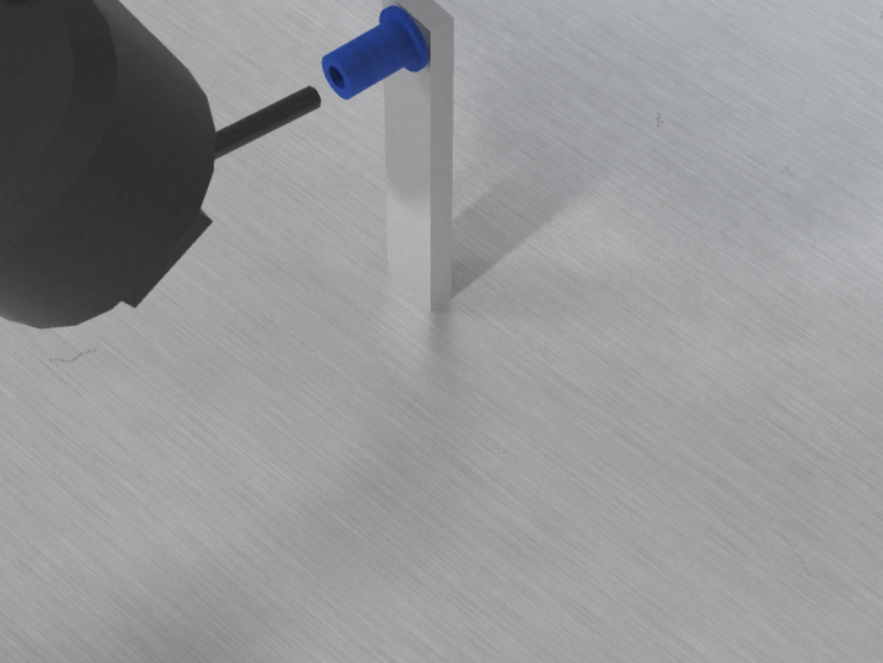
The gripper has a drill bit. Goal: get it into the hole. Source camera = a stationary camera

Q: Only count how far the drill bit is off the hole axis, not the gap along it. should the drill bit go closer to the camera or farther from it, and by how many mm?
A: farther from the camera, 0.9 mm

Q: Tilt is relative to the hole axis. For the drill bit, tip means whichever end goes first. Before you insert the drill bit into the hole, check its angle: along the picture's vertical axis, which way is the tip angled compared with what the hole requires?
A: Down

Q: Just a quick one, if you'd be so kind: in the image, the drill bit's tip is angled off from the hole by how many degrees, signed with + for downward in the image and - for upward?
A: +3.2°

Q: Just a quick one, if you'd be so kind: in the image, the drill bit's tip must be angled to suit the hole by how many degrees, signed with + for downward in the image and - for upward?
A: -3.2°

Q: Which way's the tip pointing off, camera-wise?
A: Toward the camera.

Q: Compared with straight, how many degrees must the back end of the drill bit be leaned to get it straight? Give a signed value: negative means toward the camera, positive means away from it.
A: -2.9°

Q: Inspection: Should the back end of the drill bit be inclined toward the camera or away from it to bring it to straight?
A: The back end should be inclined 2.9° toward the camera.

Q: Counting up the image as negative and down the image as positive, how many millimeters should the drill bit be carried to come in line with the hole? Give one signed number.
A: -1.0 mm

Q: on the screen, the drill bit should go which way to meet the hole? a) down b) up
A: b
